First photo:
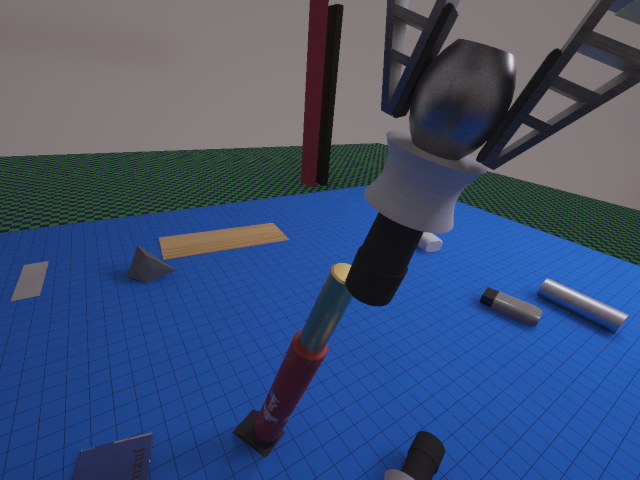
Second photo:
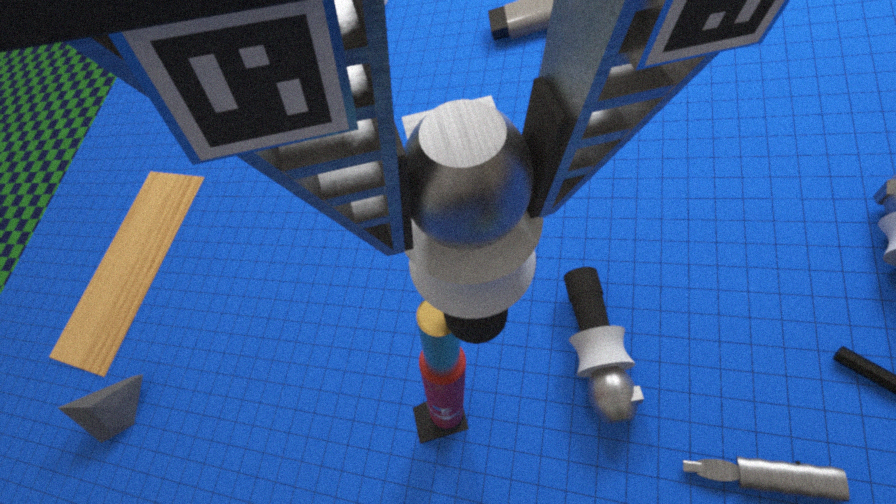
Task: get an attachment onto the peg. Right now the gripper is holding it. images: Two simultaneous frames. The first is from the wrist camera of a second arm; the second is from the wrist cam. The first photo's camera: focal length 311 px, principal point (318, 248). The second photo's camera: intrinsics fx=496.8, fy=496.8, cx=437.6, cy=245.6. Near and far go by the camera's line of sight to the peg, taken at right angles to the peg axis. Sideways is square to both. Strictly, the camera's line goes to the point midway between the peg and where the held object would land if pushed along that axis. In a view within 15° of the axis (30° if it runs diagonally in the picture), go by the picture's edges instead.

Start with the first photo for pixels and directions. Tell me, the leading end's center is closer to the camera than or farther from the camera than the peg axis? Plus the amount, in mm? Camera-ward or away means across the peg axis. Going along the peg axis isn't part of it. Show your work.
The first photo: leading end at (368, 288), peg at (347, 272)
The second photo: leading end at (475, 313), peg at (438, 314)
Let g be the gap along the axis, d the offset away from the first photo's camera, and s the offset to the right in the first photo
s ≈ 9.2 mm
In the first photo it looks -1.5 mm out along the axis: 0.8 g + 0.59 d - 0.03 s = -1.5
In the second photo it looks -0.6 mm out along the axis: 0.37 g + 0.88 d + 0.28 s = -0.6
Solving: g = 1.6 mm, d = -4.3 mm
Answer: 4.3 mm closer
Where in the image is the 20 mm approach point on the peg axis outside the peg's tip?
(369, 229)
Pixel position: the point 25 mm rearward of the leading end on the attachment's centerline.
(397, 229)
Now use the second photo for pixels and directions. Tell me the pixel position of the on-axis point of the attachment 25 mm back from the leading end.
(472, 274)
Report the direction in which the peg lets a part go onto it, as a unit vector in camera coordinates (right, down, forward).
[0.03, 0.49, 0.87]
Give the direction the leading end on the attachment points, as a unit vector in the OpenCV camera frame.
[0.09, 0.47, 0.88]
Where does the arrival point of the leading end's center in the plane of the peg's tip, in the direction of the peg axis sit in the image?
(475, 315)
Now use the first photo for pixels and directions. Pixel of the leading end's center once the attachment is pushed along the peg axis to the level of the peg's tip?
(366, 291)
